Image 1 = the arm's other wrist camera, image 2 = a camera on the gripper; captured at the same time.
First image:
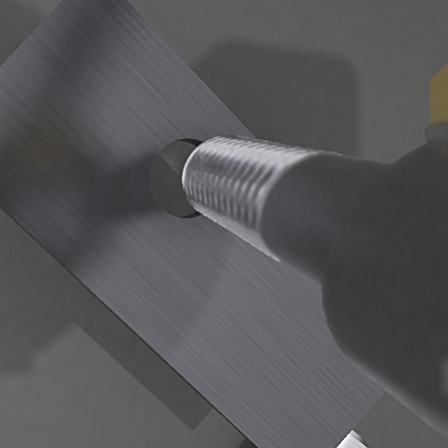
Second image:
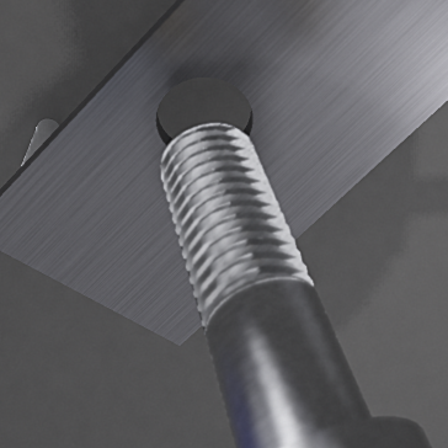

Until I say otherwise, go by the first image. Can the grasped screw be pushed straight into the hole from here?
No. Tilt the grasped screw's tail end 10° toward the top of the picture and 11° further from the camera, pivoting on its tip. Then slide it straight in.
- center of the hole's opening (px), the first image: [187, 178]
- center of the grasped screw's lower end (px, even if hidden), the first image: [221, 175]
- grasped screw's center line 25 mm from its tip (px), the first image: [285, 200]
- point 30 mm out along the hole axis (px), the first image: [279, 171]
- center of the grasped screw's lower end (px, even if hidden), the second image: [207, 157]
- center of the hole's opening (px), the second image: [205, 120]
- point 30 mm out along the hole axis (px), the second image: [210, 215]
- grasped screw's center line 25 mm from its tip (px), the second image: [246, 268]
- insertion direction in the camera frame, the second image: [-0.21, -0.48, 0.85]
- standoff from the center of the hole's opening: 13.3 mm
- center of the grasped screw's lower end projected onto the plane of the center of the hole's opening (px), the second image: [205, 121]
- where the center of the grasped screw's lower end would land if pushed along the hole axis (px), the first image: [187, 178]
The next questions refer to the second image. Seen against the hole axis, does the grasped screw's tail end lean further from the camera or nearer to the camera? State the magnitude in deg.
10° further
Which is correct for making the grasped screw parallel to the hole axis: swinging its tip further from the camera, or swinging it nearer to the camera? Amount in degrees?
10° further
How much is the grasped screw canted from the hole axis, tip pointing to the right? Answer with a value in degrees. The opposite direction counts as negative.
-11
